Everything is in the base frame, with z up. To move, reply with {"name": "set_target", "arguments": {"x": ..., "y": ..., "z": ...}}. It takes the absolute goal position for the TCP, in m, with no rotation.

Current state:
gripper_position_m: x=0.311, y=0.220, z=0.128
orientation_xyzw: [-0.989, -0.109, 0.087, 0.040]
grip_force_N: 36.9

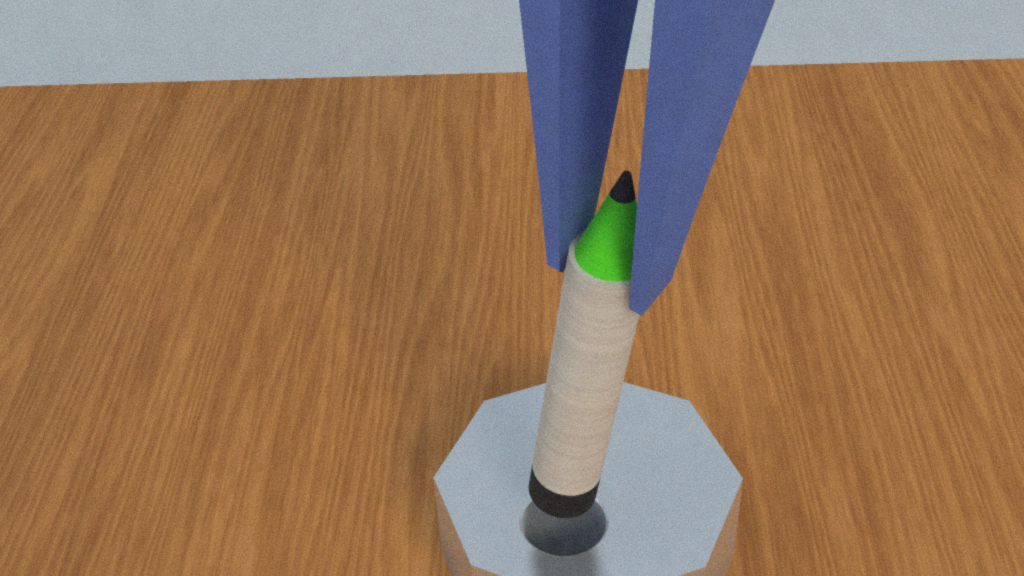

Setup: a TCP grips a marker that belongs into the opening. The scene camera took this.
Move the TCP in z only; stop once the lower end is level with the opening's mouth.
{"name": "set_target", "arguments": {"x": 0.311, "y": 0.220, "z": 0.115}}
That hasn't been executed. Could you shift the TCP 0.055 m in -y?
{"name": "set_target", "arguments": {"x": 0.311, "y": 0.165, "z": 0.128}}
